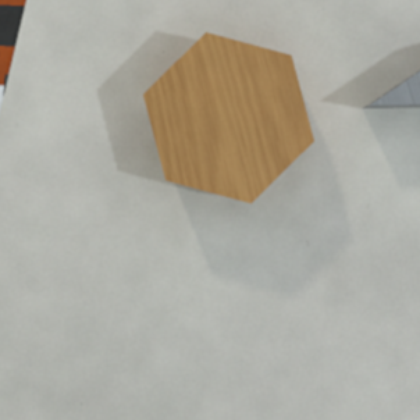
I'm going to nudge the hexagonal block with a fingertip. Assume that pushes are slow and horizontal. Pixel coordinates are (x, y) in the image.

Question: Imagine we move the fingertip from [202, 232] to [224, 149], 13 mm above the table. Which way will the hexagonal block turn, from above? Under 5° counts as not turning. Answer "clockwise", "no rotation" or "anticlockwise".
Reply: no rotation
